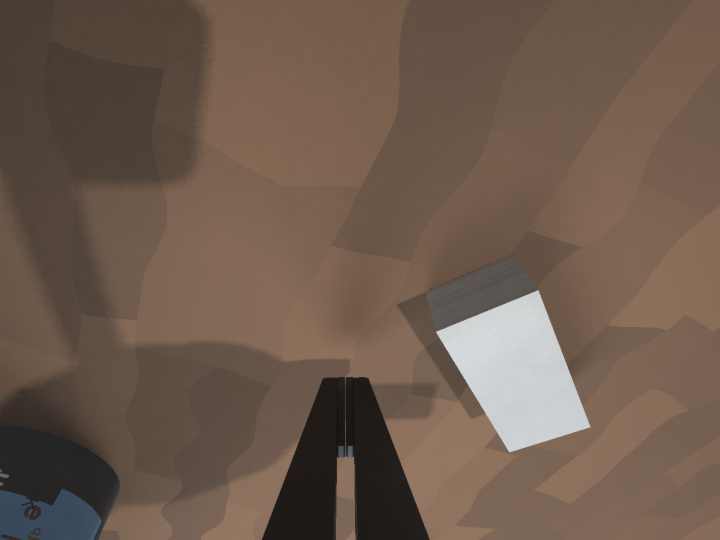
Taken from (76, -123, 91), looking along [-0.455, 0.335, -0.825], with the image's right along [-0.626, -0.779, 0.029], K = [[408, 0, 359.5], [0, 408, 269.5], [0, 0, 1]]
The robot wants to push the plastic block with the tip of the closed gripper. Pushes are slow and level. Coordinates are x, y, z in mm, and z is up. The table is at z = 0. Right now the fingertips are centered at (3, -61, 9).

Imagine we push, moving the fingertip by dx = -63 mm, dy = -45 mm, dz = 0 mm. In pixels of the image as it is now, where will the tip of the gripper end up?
(572, 419)

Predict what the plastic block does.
It slides, and turns counterclockwise by about 35° (seen from above).

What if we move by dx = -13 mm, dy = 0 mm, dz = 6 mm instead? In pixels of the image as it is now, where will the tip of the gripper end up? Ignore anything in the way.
(373, 419)

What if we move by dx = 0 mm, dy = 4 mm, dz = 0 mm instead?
(335, 388)

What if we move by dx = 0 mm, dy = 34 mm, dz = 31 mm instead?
(245, 534)

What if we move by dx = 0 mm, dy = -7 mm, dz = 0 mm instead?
(365, 371)

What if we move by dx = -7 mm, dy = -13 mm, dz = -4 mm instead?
(393, 365)
